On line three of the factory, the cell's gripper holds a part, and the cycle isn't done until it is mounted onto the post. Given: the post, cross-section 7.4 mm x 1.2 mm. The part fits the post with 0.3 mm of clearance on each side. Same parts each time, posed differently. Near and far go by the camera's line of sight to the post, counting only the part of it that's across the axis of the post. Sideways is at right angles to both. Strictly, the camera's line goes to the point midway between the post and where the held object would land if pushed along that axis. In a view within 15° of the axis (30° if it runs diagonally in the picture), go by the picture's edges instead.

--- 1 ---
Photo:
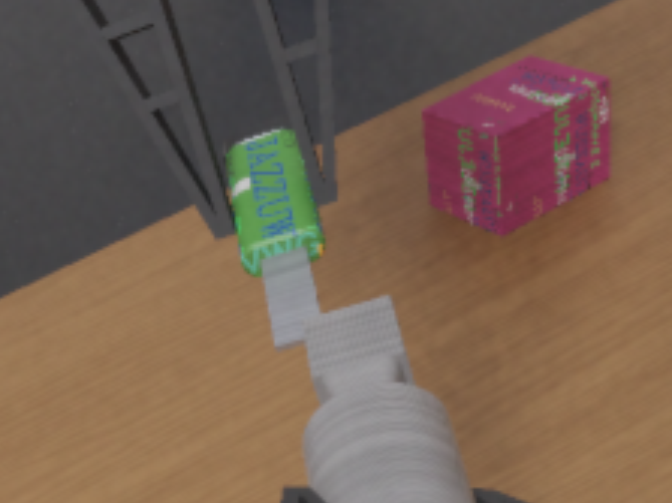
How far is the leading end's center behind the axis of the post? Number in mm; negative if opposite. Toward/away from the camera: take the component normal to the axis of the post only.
-1.8

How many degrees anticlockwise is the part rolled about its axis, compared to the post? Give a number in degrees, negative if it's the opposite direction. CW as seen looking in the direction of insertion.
-1

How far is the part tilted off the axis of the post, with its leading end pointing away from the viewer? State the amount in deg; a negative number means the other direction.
7

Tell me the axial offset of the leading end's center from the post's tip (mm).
0.5 mm

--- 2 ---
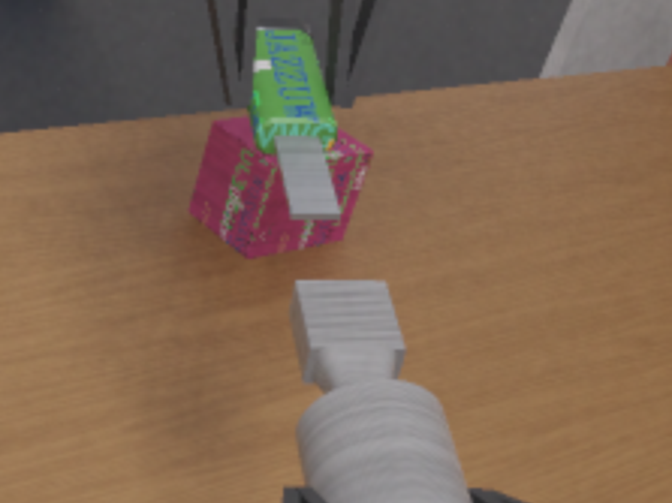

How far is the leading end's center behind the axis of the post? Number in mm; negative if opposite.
0.0

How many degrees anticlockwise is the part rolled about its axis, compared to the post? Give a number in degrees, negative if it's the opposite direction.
0

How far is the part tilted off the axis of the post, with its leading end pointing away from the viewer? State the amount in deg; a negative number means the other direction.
0

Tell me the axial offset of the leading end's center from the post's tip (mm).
18.6 mm

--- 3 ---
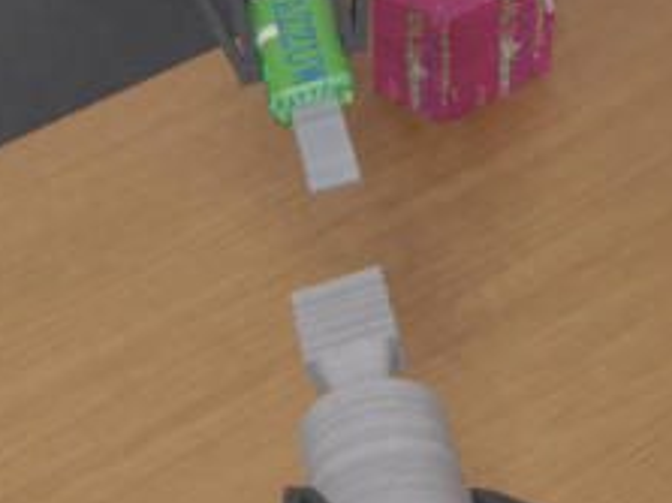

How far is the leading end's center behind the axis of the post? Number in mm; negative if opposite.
3.8

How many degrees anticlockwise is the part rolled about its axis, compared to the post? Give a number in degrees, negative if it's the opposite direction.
5

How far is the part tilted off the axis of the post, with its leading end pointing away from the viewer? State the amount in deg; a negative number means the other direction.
3

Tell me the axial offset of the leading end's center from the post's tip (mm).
17.5 mm

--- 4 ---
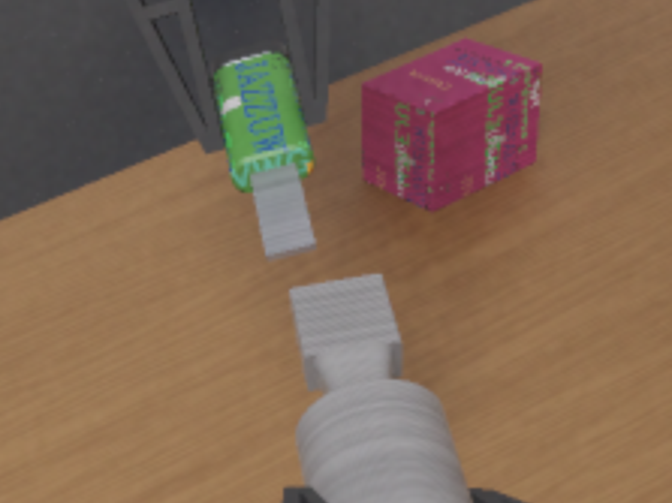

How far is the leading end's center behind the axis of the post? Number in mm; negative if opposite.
-0.3

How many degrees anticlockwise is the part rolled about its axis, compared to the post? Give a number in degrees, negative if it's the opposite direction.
-6

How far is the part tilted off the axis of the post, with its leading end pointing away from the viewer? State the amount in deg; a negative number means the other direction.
0

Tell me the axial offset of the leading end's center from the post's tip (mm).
12.4 mm

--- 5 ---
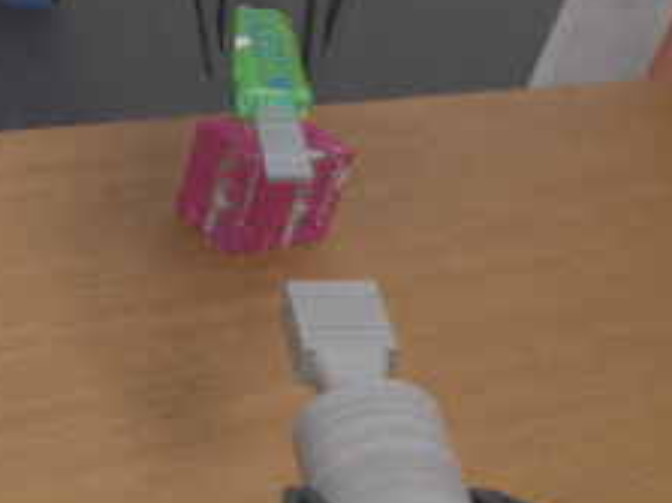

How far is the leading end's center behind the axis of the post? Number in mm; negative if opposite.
-3.2

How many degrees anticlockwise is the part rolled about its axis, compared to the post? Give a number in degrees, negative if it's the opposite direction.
1

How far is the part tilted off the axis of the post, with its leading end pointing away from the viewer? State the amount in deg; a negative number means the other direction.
-1

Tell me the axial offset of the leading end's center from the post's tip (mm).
33.9 mm

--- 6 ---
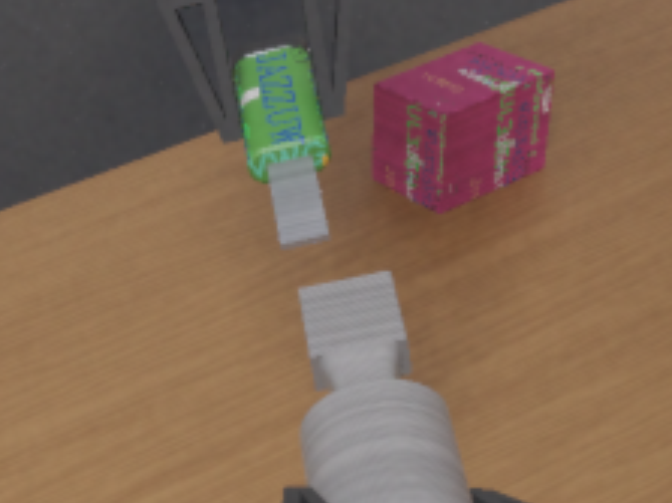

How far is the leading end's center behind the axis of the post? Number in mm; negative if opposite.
-2.6

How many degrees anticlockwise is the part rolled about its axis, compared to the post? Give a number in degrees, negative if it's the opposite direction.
0

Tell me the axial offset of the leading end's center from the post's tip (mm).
16.7 mm

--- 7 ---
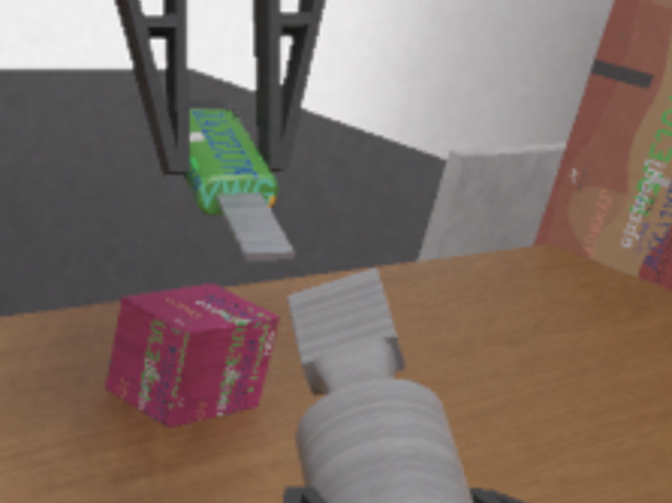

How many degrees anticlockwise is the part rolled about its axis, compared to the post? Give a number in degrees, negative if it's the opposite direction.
25

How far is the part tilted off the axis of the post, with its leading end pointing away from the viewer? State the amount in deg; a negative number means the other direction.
-6

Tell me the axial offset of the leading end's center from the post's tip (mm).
14.1 mm

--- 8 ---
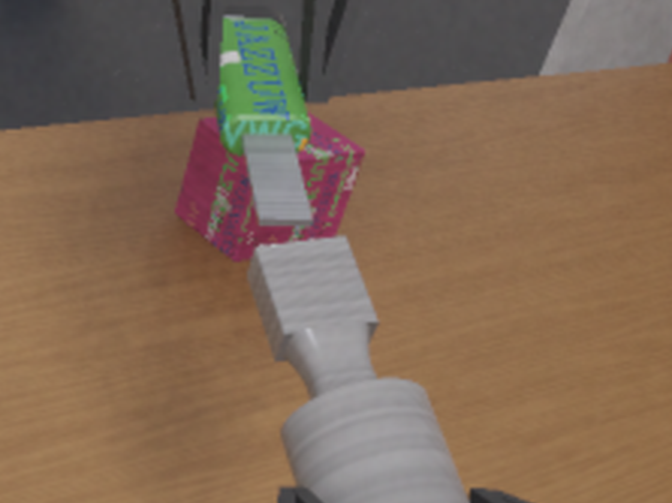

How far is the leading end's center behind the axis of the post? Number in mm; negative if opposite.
1.2

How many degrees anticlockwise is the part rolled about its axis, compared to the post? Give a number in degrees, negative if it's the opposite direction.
0

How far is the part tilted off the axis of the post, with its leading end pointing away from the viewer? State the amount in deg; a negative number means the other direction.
-16

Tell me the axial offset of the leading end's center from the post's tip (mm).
5.7 mm
